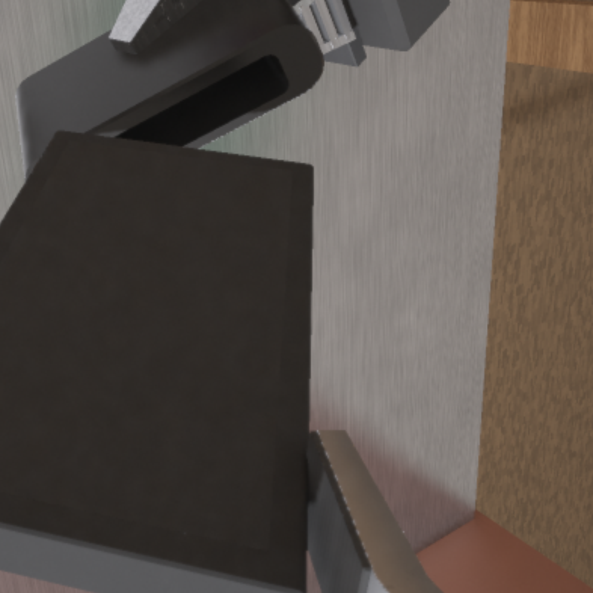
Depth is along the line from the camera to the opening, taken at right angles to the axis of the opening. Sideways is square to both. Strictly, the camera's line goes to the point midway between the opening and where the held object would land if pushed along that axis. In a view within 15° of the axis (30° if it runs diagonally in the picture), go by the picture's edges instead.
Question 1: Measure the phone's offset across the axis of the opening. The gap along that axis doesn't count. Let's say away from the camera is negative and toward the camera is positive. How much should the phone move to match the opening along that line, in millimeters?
-2.9 mm

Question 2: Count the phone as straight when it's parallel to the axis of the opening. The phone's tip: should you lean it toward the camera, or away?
toward

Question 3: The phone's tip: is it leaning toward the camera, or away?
away

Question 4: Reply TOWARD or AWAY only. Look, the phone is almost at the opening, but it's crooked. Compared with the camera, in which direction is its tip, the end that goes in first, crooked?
AWAY

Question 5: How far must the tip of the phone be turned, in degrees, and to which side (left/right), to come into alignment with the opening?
17.2 degrees, left

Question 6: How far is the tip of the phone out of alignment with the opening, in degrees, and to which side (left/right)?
17.2 degrees, right

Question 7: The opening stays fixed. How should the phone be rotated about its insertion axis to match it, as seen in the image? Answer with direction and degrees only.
counterclockwise 30.3 degrees

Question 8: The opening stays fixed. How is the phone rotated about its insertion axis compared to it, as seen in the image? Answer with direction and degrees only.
clockwise 30.3 degrees
